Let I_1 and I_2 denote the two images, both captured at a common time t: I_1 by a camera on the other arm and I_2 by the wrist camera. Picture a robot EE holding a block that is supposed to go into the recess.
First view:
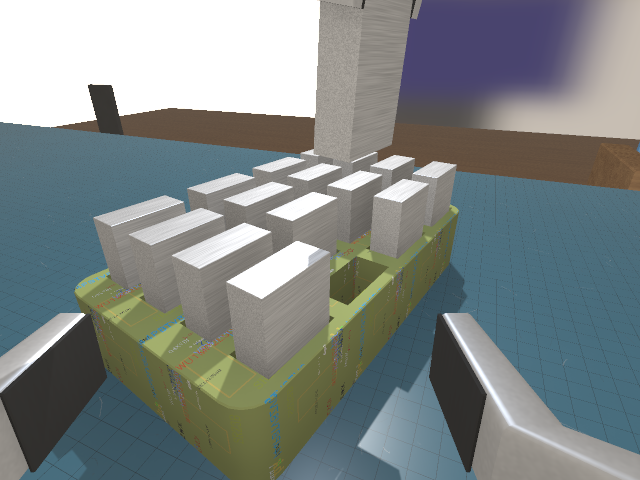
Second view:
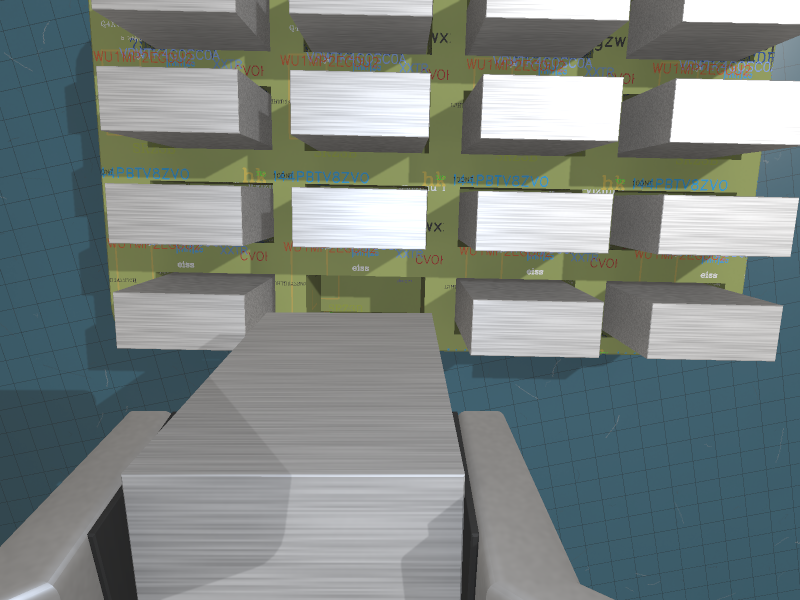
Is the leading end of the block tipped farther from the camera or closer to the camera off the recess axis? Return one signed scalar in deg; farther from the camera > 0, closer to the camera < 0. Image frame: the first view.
2
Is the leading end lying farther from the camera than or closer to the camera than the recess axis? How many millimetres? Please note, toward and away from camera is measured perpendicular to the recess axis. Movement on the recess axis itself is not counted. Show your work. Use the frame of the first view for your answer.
Leading end at (355, 149), recess at (352, 278)
Gap along the axis ≈ 55.2 mm
Pushed straight in, it lands at (349, 276)
Its miss has a component of 1.6 px farther from the camera
Scale that way ≈ 1.24 px/mm
Offset = 1.6 / 1.24 = 1.3 mm
So: Farther, 1.3 mm
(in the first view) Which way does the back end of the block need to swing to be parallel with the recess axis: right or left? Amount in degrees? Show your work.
Leading end at (355, 149)
30 mm back along its center line: (363, 58)
If it were straight, that would be at (359, 58)
The difference has a component of 4.8 px right
At about 3.05 px/mm, that's 4.8 / 3.05 = 1.6 mm
Its back end leans asin(1.6 / 30) = 3° that way, so its leading end points left
So: Left, 3°
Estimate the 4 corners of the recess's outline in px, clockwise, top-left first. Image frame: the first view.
(312, 290), (356, 256), (389, 266), (347, 305)
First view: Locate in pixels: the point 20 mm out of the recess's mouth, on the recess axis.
(354, 236)
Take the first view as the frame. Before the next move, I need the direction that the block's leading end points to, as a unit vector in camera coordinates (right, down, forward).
[-0.05, 0.87, 0.48]
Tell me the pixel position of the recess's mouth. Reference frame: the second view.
(365, 304)
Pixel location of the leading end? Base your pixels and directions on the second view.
(349, 347)
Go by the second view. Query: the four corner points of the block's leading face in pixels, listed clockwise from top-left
(266, 312), (431, 312), (430, 380), (270, 380)
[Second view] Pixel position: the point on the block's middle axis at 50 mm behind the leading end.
(310, 490)
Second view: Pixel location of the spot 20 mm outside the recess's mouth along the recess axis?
(360, 318)
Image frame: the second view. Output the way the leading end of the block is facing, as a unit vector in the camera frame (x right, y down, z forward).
[0.00, -0.24, 0.97]
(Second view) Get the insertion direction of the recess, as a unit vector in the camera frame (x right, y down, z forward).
[0.00, -0.18, 0.98]
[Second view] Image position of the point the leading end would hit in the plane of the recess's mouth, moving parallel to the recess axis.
(366, 298)
